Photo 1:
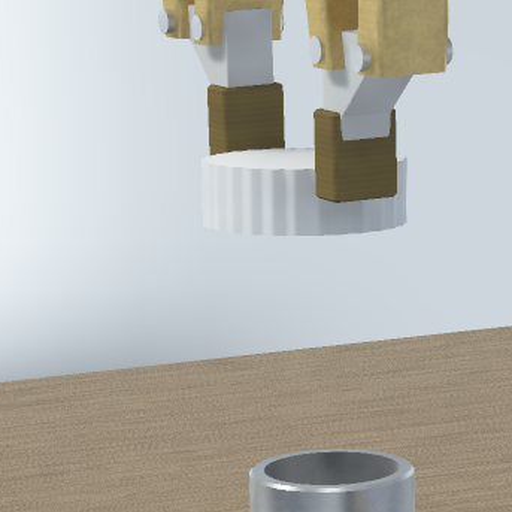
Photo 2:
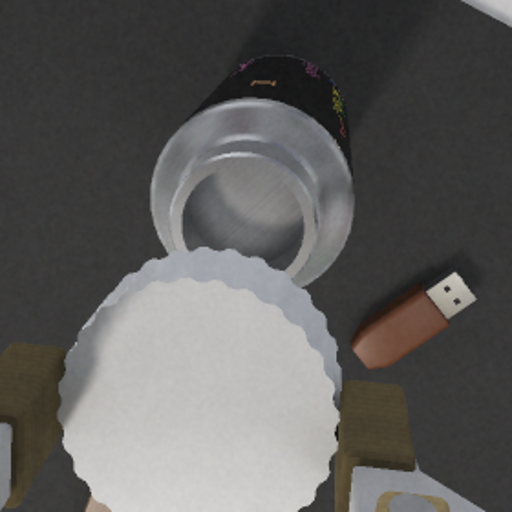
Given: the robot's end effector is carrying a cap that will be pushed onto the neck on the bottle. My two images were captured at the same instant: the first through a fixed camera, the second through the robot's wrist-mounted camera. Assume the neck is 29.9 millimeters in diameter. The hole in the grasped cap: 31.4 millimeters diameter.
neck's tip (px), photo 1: (331, 468)
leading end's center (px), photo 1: (304, 222)
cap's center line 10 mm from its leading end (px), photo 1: (304, 165)
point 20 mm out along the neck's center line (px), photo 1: (328, 359)
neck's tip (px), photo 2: (242, 226)
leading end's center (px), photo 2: (212, 371)
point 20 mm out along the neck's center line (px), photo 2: (228, 266)
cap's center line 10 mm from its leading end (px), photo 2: (197, 410)
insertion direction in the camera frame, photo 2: [0.08, -0.14, 0.99]
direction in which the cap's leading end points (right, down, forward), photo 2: [0.10, -0.11, 0.99]
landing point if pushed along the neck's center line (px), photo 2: (248, 249)
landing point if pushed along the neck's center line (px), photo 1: (312, 473)
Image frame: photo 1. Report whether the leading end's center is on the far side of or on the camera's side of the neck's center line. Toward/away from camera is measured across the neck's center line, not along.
camera's side
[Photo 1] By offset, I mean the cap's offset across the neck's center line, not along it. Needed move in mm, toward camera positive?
-3.4 mm
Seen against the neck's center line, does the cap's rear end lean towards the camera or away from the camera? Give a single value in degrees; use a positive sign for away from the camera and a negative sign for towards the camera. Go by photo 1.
2
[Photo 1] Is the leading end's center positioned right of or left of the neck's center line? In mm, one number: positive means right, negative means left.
-3.5
